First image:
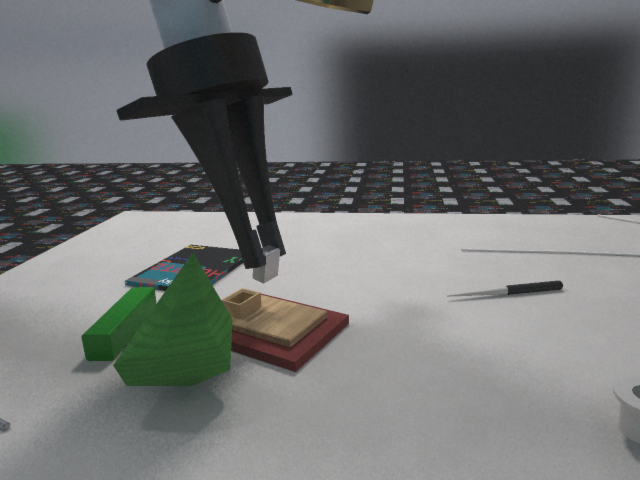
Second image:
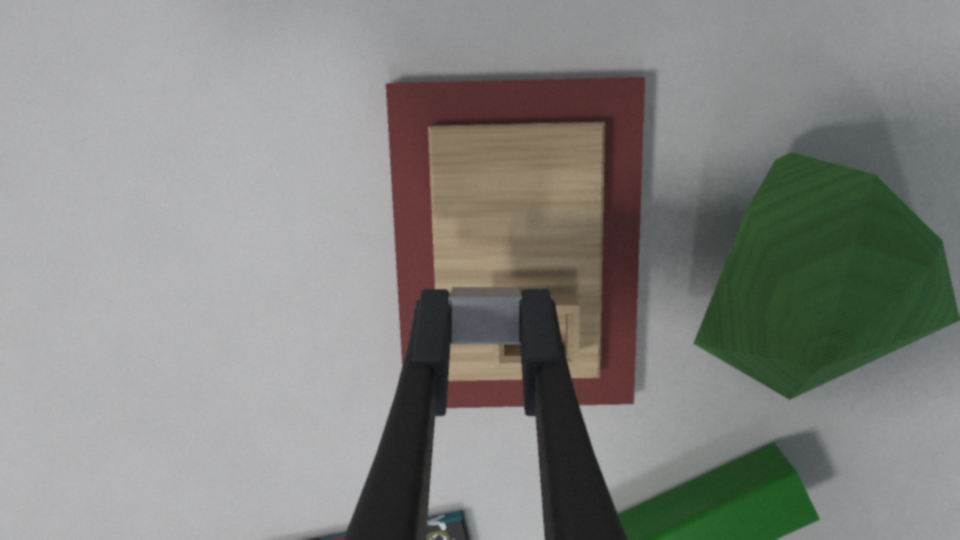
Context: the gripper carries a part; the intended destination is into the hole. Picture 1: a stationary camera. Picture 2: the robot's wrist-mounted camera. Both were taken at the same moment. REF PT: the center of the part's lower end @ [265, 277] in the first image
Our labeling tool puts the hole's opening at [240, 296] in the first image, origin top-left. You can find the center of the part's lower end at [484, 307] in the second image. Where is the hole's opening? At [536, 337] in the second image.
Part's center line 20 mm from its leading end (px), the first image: [267, 250]
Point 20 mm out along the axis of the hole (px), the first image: [238, 267]
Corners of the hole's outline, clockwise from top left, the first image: [226, 299], [242, 290], [254, 293], [239, 302]
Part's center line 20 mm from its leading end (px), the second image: [485, 321]
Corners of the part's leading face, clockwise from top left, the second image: [455, 289], [514, 289], [514, 325], [455, 325]
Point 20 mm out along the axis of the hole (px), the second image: [542, 369]
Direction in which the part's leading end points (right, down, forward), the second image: [-0.01, -0.09, 1.00]
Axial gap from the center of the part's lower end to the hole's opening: 10.4 mm
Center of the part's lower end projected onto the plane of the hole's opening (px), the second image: [484, 293]
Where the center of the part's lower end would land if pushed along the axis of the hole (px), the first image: [266, 292]
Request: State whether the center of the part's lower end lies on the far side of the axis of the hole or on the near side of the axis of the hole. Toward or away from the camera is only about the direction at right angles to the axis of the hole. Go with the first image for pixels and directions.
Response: Far side
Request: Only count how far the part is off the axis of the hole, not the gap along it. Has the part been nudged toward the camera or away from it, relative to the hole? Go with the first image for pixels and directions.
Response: Away from it
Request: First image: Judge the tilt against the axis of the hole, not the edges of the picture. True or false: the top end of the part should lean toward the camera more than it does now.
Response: False
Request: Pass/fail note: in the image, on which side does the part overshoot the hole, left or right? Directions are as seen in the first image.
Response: Right
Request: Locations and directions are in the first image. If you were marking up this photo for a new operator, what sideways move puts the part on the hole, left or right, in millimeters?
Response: Left, 16.5 mm
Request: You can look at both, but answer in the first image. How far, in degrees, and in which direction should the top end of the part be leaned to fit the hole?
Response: 8° to the left
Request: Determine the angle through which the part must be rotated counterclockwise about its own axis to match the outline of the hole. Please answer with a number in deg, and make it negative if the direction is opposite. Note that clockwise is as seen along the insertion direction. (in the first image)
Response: +1
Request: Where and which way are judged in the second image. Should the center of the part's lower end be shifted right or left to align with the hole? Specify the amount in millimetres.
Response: Right, 11.2 mm
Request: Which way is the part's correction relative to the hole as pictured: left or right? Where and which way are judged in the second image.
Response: Right
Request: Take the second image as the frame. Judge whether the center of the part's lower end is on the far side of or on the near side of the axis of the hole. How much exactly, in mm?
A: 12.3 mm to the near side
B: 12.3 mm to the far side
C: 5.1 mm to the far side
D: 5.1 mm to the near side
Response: A
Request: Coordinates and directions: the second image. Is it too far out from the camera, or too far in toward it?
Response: Too far in toward the camera, 12.3 mm.
